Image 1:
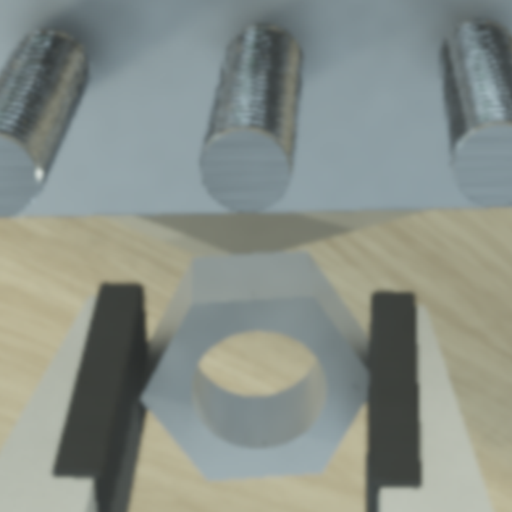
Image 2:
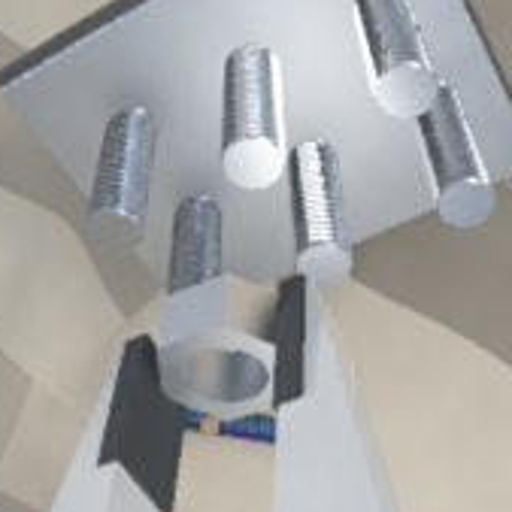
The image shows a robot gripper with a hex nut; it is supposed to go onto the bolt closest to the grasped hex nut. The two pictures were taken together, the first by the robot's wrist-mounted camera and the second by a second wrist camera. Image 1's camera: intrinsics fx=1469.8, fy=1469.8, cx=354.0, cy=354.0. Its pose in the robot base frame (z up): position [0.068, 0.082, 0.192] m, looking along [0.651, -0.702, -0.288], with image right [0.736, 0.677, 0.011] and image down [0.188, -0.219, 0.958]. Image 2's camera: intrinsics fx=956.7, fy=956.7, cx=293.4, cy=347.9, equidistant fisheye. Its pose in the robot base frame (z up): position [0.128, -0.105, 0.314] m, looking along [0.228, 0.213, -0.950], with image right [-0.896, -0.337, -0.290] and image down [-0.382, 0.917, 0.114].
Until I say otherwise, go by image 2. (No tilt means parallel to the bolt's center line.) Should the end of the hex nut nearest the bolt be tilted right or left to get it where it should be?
left
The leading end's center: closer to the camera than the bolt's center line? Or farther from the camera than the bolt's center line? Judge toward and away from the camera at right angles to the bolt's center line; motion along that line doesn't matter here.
farther
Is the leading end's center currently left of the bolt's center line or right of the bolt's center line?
left
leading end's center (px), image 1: (256, 340)
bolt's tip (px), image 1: (245, 171)
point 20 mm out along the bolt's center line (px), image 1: (236, 225)
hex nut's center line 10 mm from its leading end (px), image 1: (258, 377)
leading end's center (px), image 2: (230, 323)
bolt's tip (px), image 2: (252, 164)
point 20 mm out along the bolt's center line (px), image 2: (252, 213)
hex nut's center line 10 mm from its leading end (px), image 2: (226, 361)
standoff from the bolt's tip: 54.2 mm
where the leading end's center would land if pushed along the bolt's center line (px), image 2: (232, 172)
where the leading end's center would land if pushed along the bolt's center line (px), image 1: (278, 172)
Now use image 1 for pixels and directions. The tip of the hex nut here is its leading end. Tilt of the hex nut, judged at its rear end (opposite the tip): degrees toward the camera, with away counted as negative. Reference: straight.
4°
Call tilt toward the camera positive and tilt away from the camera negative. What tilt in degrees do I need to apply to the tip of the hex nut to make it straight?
+4°
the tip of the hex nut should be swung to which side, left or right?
right
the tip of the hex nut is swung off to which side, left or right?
left
